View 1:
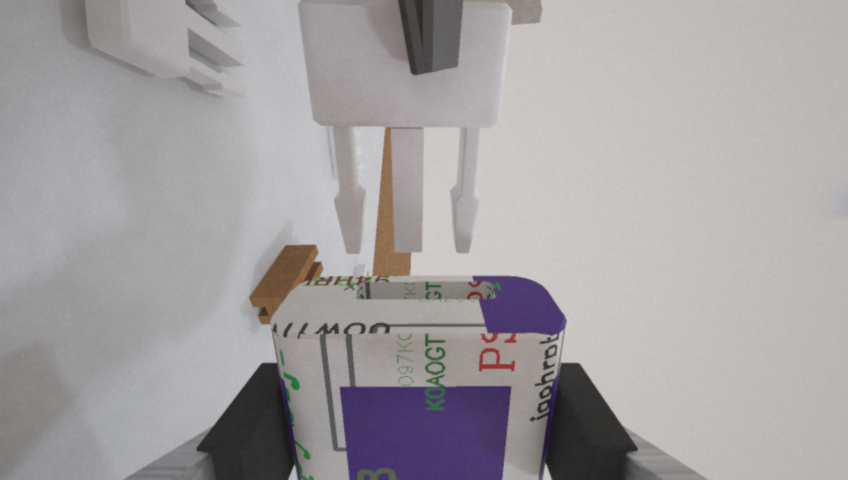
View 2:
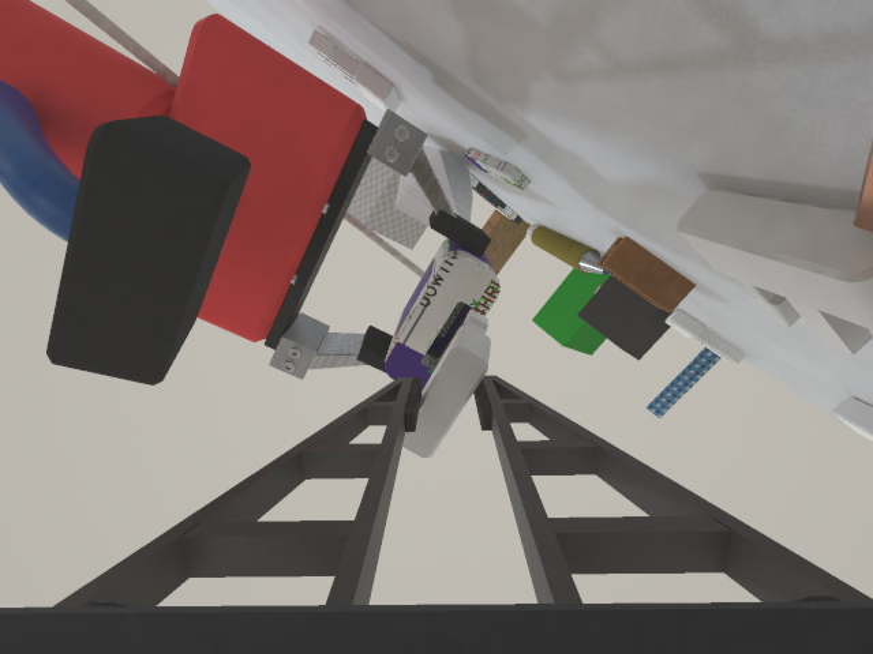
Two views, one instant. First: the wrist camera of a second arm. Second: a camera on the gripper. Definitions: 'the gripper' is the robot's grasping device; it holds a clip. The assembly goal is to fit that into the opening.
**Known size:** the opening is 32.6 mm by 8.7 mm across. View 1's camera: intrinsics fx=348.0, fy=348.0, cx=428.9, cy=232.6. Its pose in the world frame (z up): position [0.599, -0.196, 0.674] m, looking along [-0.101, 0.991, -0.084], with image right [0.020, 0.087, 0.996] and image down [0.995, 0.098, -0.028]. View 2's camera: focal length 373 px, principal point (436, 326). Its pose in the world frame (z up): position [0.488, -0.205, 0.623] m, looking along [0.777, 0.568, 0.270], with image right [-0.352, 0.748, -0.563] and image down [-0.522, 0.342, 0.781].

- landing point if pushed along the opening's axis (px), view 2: (460, 334)
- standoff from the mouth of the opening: 10.1 mm
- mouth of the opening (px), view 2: (447, 337)
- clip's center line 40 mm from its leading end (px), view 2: (445, 392)
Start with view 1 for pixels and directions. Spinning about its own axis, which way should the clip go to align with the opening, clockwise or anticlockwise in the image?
It should go clockwise.
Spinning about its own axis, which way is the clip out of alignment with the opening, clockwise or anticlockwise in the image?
It's out anticlockwise.
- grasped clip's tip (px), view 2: (461, 344)
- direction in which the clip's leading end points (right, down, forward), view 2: [0.18, -0.30, 0.94]
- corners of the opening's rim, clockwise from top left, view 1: (360, 281), (490, 281), (496, 299), (353, 299)
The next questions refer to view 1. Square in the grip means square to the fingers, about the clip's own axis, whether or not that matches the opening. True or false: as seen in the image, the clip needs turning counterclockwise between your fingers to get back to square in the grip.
True
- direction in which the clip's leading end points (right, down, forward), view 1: [-0.02, 0.88, 0.48]
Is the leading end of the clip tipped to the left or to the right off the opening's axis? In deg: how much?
left, 0.9°
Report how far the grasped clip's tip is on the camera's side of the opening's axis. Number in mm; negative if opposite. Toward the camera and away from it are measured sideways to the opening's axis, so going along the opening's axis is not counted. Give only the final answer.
-3.8
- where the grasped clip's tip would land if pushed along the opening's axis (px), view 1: (409, 282)
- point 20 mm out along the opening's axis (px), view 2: (448, 359)
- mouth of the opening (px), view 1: (425, 290)
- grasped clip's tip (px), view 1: (408, 245)
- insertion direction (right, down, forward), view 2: [0.03, -0.37, 0.93]
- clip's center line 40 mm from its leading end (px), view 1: (407, 58)
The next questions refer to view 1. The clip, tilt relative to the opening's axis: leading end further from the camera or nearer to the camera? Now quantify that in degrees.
further, 9.6°
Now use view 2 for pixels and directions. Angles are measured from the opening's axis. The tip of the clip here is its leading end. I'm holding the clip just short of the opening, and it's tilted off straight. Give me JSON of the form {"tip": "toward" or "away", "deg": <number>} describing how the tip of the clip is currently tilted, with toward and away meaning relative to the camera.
{"tip": "away", "deg": 4.3}
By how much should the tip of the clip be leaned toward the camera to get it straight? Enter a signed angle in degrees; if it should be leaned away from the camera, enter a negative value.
4.3°
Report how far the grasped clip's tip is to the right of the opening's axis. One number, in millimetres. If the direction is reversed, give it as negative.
5.3
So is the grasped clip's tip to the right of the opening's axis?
yes
